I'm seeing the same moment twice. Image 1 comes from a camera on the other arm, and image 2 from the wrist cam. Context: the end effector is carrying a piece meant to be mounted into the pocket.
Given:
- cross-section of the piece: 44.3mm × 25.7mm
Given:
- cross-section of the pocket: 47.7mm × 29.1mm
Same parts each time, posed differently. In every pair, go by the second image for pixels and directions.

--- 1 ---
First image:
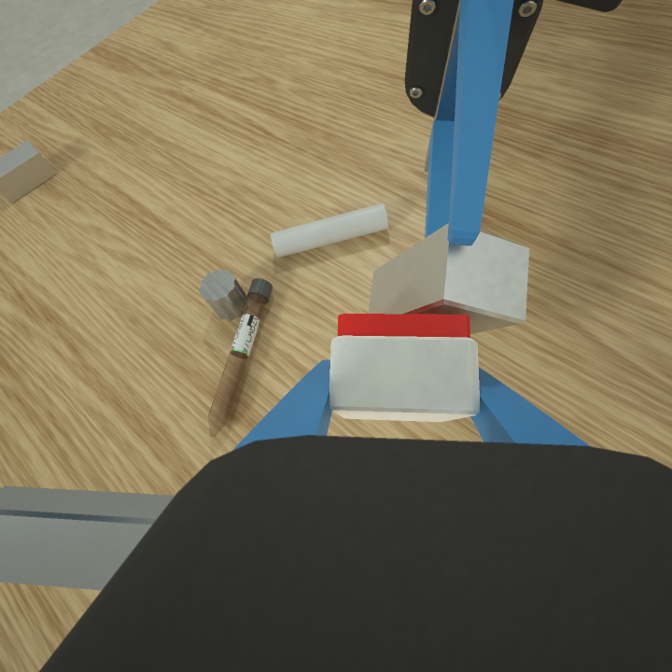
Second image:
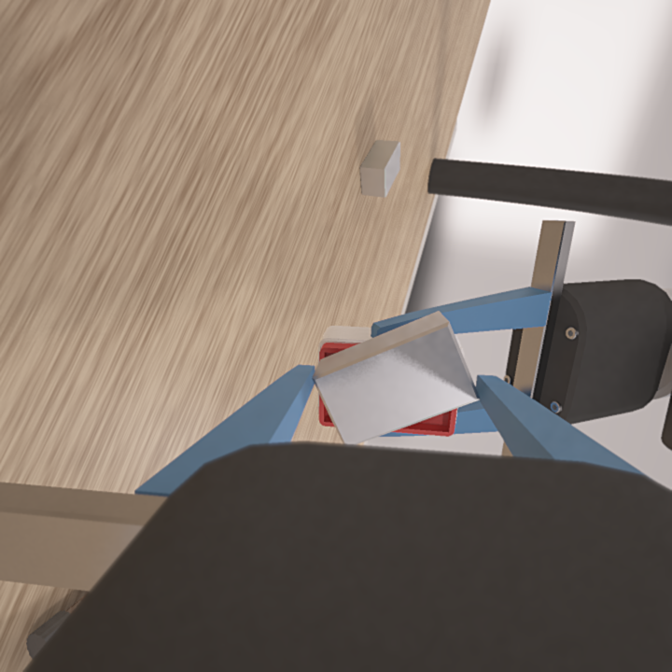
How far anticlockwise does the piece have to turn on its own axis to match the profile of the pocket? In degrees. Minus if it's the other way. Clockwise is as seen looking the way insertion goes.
-26

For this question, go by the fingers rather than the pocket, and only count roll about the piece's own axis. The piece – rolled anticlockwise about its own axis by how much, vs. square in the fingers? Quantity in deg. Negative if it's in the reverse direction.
26

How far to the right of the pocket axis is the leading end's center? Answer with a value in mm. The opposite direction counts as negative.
2

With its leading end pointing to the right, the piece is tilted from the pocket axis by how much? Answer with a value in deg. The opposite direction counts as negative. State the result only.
-2

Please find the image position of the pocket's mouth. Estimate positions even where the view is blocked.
(387, 392)

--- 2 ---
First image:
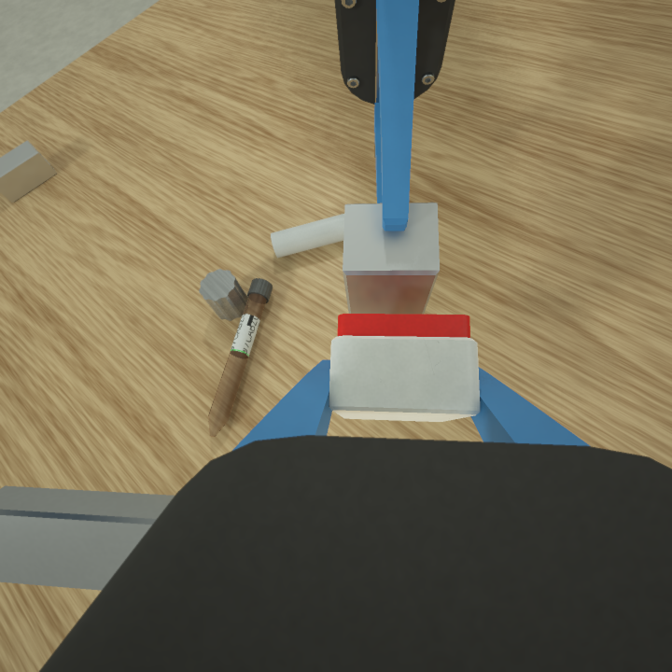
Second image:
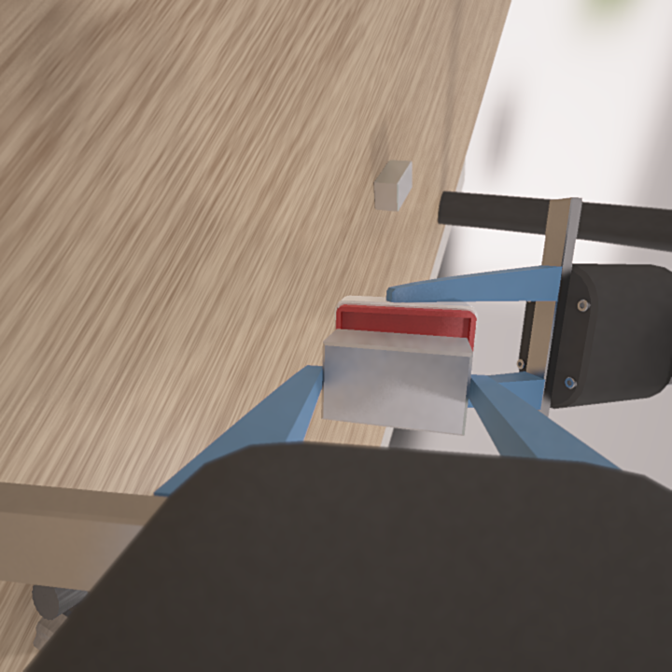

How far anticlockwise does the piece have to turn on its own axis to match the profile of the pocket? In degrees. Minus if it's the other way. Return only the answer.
0

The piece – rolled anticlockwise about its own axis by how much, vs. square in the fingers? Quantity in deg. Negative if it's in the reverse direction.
0

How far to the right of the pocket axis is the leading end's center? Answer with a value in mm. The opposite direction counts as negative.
-2

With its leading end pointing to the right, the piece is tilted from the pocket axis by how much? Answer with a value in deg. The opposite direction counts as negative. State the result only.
3

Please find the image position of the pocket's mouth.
(402, 352)

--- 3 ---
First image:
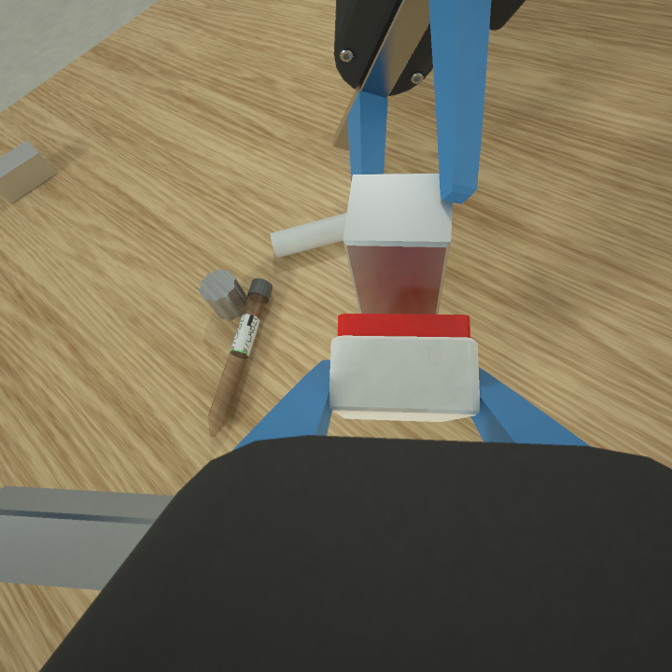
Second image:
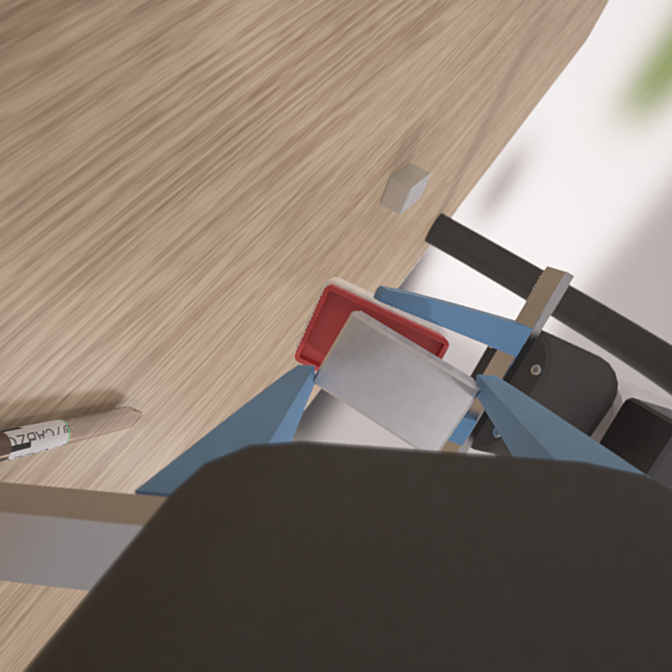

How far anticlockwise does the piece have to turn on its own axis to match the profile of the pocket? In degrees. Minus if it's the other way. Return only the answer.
5

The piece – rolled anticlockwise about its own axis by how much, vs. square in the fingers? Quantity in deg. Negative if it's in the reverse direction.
-28

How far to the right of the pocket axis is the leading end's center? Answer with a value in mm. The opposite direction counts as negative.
9

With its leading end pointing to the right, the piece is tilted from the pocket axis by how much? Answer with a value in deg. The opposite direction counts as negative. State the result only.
5

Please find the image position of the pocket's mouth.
(370, 351)

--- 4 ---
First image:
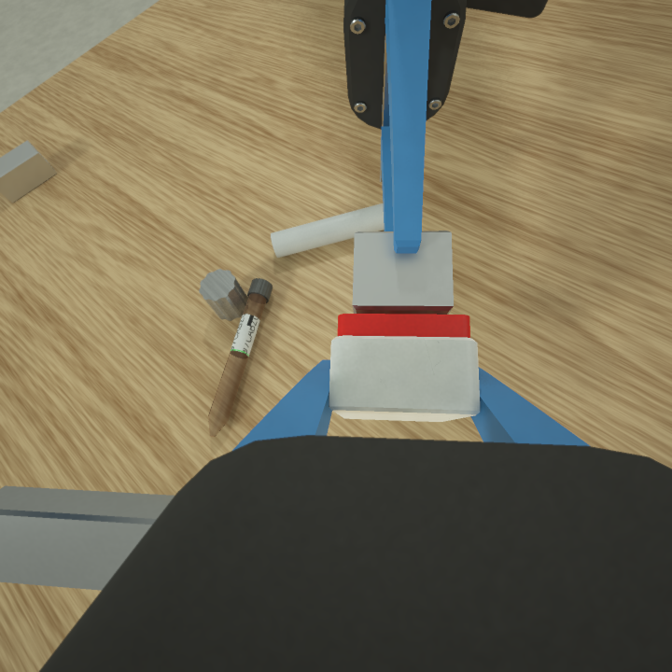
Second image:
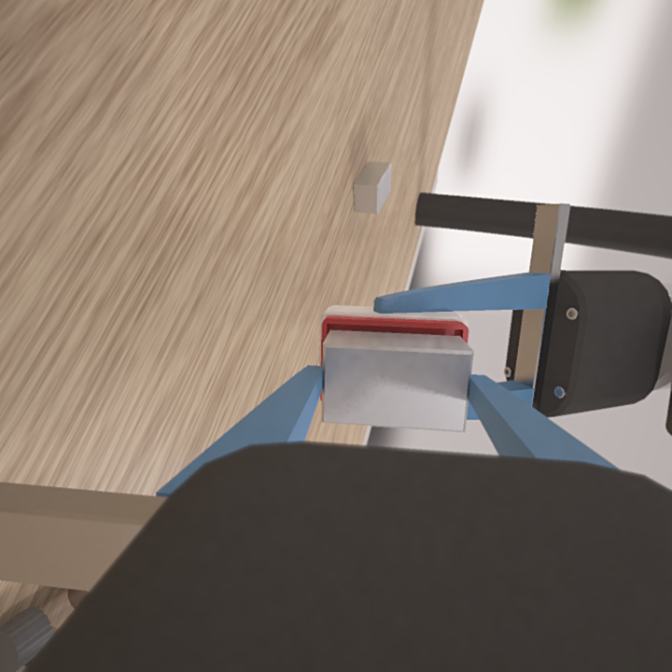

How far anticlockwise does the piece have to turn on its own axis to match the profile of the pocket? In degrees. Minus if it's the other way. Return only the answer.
0

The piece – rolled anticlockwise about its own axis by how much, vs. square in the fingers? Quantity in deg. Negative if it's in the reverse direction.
0

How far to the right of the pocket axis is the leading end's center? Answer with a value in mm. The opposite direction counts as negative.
0

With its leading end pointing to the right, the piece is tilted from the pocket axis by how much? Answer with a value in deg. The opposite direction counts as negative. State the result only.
0

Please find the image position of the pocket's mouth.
(391, 366)
